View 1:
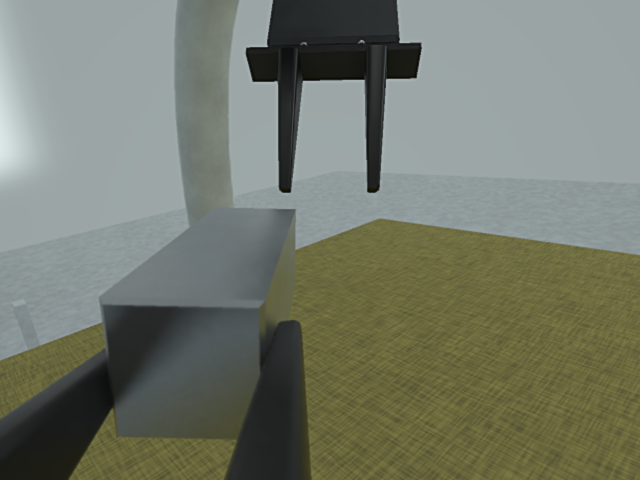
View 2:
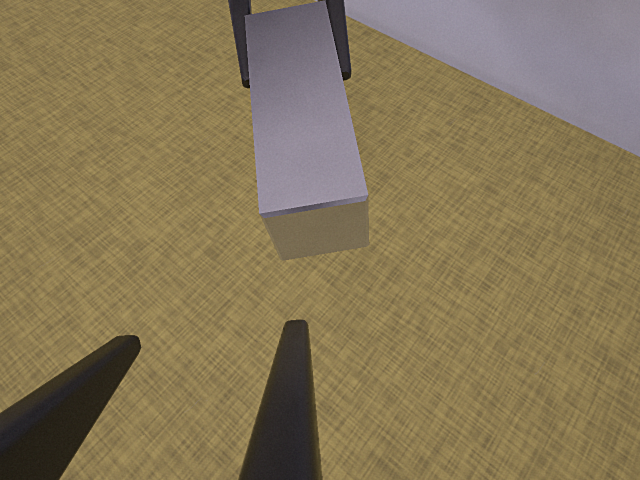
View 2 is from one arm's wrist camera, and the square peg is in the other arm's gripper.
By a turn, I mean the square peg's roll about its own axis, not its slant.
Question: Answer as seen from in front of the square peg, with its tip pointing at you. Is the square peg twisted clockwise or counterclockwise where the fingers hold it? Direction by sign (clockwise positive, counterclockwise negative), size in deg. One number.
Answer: -7
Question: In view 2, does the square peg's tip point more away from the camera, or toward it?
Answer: Toward
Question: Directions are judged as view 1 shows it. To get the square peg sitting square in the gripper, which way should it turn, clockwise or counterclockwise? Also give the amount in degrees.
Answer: Counterclockwise, 7°
